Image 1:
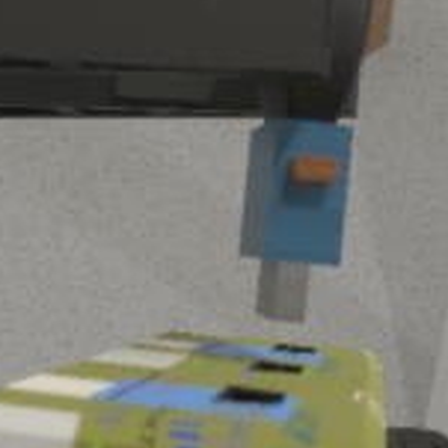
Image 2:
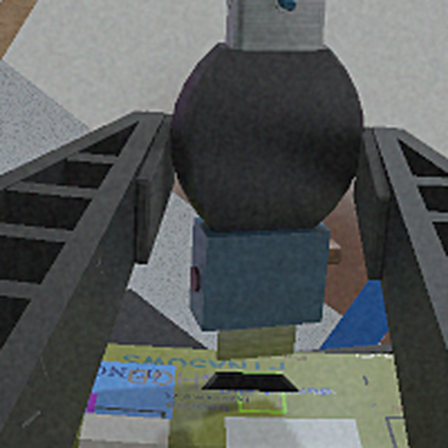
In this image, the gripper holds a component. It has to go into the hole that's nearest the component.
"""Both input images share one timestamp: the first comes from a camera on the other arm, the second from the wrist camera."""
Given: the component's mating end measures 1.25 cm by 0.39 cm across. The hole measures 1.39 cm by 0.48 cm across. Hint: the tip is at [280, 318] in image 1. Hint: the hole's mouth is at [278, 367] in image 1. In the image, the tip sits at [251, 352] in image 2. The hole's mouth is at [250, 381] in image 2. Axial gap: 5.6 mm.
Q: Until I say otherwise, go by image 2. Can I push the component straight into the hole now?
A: Not yet. Twist the component 14° clockwise, as seen from its back end. Then guide it straight in.
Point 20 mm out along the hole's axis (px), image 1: [295, 193]
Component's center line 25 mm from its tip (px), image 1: [302, 101]
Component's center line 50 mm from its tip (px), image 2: [274, 38]
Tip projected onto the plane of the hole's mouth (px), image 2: [249, 382]
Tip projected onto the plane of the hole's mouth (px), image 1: [275, 367]
